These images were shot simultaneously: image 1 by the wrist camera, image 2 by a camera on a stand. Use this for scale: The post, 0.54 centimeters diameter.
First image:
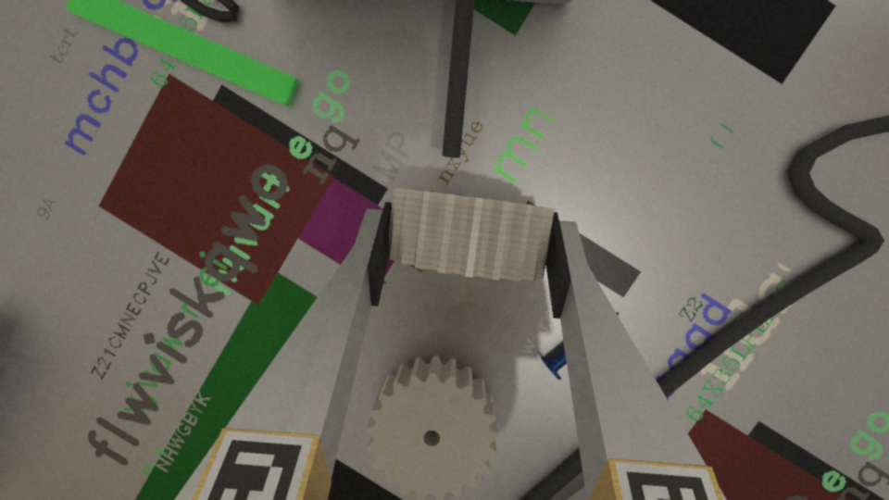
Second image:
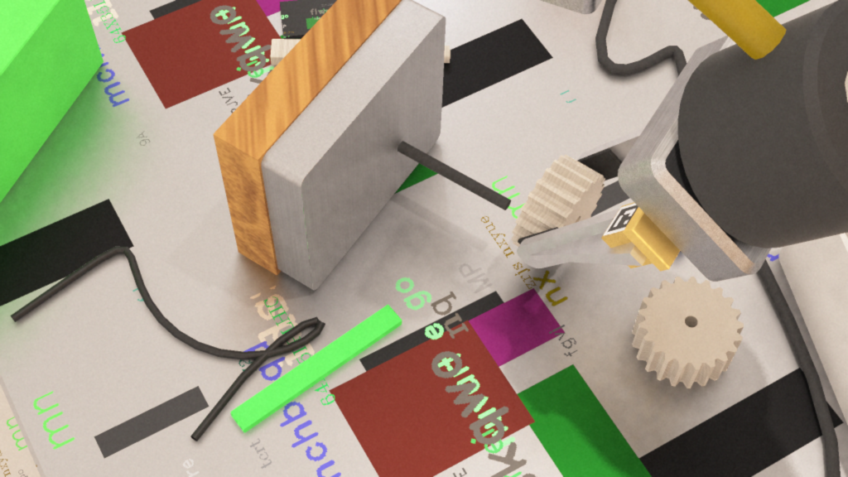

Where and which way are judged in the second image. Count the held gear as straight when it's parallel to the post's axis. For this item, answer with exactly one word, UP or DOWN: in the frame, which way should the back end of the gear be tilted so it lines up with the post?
UP
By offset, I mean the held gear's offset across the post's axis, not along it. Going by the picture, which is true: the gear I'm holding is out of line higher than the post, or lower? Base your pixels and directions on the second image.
higher
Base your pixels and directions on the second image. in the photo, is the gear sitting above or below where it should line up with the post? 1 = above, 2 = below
1
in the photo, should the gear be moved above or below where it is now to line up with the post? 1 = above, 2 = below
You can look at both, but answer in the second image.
2
